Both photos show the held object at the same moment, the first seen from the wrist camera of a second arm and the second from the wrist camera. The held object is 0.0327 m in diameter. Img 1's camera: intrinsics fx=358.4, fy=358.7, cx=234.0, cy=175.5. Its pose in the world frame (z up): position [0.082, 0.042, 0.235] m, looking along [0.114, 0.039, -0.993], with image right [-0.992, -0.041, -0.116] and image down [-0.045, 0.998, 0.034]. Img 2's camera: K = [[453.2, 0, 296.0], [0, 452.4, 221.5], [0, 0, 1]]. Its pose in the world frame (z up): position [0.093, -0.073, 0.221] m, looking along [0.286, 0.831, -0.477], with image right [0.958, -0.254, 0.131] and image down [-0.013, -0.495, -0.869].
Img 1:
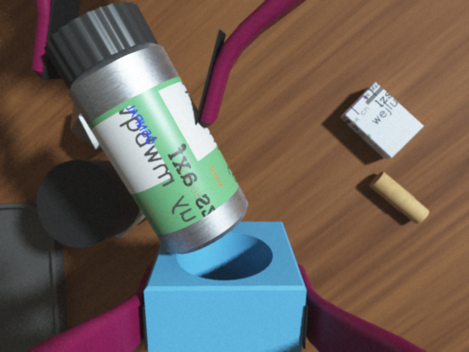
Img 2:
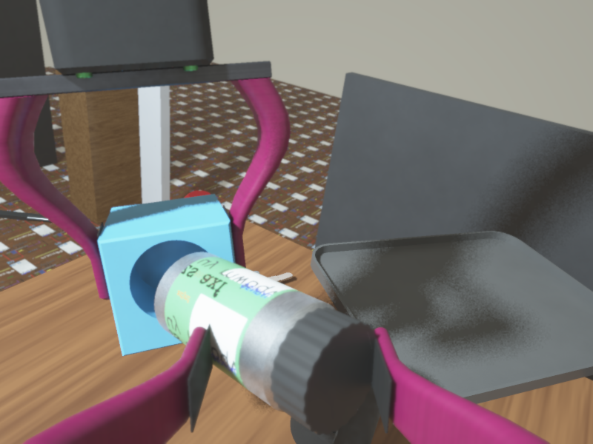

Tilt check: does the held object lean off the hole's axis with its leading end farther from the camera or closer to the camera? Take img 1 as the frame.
Closer
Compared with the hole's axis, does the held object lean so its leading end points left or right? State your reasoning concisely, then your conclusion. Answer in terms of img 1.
Leading end at (209, 228)
50 mm back along its center line: (134, 100)
If it were straight, that would be at (207, 81)
The difference has a component of 75.5 px left
At about 3.19 px/mm, that's 75.5 / 3.19 = 23.7 mm
Its rear end leans asin(23.7 / 50) = 28° that way, so its leading end points right
Answer: Right
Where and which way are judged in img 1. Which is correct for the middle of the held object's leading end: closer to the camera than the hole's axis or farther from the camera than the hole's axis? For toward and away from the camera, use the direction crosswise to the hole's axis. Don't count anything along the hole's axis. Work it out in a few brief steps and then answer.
Img 1: leading end at (209, 228), hole at (224, 253)
Img 2: leading end at (191, 292), hole at (175, 281)
Let g be the gap along the axis, d the offset away from img 1's camera, and s the offset to the right in img 1
s ≈ -5.3 mm
In img 1 it looks 8.4 mm out along the axis: 0.87 g + 0.49 d + 0.01 s = 8.4
In img 2 it looks 4.9 mm out along the axis: 0.38 g + 0.92 d + 0.09 s = 4.9
Solving: g = 8.4 mm, d = 2.4 mm
Answer: Farther
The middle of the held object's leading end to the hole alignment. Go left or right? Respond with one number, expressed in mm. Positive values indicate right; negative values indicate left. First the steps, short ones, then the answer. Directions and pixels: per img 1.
Leading end at (209, 228), hole at (224, 253)
Gap along the axis ≈ 8.4 mm
Pushed straight in, it lands at (209, 249)
Its miss has a component of 15.0 px left
Scale that way ≈ 2.82 px/mm
Offset = 15.0 / 2.82 = 5.3 mm
Answer: +5.3
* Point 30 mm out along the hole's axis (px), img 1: (224, 171)
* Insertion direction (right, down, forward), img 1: [-0.01, 0.96, 0.29]
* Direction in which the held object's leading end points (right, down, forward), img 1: [0.47, 0.86, 0.22]
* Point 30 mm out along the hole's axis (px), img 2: (178, 315)
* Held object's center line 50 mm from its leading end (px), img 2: (282, 343)
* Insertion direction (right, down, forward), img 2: [-0.28, -0.25, 0.93]
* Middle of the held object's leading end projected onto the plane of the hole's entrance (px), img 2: (190, 284)
